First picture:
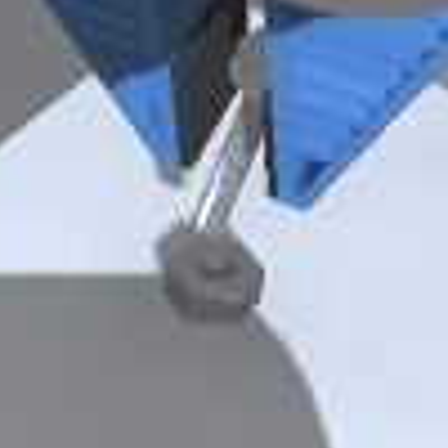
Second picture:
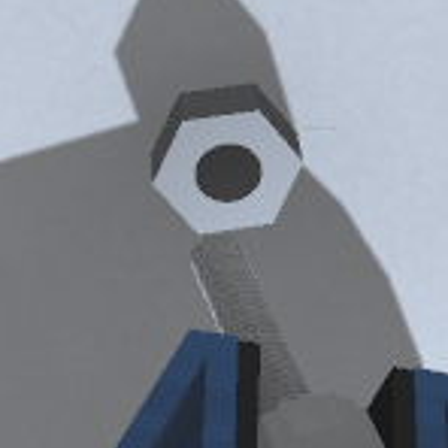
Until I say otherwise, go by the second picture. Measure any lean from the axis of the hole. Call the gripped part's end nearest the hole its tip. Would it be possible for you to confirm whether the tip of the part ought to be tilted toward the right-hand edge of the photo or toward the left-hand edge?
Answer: It ought to be tilted toward the right-hand edge.

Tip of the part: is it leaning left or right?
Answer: Left.

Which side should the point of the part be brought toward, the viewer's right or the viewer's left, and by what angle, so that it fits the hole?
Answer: The viewer's right, 11°

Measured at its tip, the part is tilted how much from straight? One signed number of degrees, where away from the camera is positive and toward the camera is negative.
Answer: -5°

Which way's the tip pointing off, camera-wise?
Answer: Toward the camera.

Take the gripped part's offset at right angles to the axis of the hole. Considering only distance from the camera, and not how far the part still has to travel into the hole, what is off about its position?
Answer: It is too far from the camera

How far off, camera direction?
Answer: 2 mm too far from the camera.

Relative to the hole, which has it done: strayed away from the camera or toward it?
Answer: away

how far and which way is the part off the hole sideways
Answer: 2 mm left

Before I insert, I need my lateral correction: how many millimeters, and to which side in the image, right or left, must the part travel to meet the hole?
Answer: 2 mm, right
